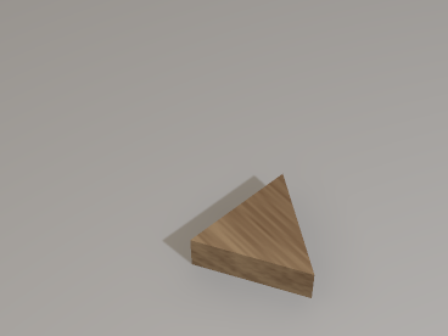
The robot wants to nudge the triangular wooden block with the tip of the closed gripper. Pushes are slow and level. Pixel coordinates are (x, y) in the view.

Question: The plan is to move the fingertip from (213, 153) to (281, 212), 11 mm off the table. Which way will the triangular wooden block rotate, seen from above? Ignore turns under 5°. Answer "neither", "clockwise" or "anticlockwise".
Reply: clockwise
